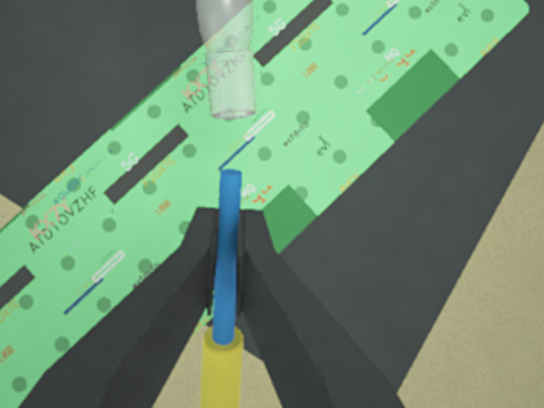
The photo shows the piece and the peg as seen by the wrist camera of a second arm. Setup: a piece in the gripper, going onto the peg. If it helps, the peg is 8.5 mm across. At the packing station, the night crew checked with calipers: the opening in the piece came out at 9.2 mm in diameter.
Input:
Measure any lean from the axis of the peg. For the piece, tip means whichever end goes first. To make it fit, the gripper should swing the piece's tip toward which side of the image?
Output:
Left
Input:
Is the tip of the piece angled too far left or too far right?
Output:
Too far right
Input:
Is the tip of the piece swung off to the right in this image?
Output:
Yes.
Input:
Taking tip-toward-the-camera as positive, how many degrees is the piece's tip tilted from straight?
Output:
-5 degrees
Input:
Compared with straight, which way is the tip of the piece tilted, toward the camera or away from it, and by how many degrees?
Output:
Away from the camera, 5°
